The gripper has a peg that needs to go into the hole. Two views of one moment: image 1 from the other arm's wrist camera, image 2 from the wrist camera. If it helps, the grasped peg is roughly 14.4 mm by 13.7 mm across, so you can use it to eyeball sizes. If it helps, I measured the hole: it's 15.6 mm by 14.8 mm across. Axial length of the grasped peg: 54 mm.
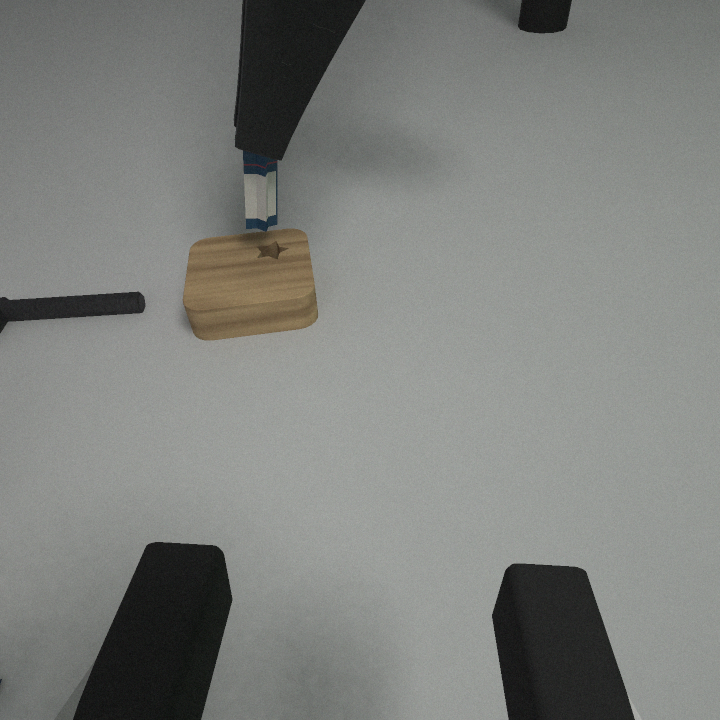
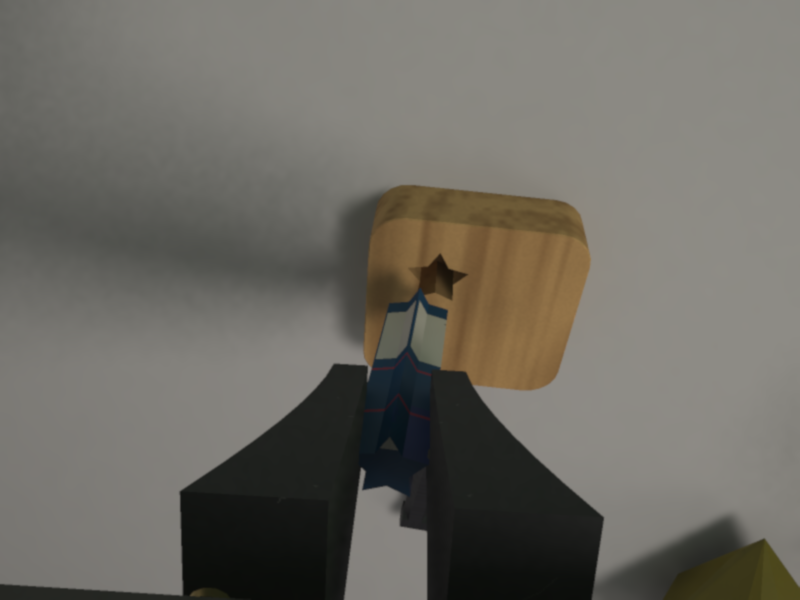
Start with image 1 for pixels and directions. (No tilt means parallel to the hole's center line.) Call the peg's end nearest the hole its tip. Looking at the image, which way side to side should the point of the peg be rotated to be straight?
Right
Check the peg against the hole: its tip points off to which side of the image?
Left
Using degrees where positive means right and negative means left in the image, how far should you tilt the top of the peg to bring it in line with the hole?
-9°
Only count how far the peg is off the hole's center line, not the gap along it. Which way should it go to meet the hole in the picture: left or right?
Right
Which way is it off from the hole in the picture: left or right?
Left
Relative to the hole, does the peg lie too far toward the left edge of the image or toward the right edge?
It lies too far toward the left edge.
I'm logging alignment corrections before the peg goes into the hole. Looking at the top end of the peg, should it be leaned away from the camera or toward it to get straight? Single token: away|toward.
toward
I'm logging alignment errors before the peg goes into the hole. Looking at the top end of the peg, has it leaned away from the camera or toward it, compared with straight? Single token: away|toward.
away
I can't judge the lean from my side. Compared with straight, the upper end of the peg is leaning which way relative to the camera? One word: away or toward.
away
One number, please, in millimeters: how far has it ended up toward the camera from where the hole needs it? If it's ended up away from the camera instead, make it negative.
-4 mm
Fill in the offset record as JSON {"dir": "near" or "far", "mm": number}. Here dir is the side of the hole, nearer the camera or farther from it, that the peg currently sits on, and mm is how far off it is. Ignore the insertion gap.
{"dir": "far", "mm": 4}
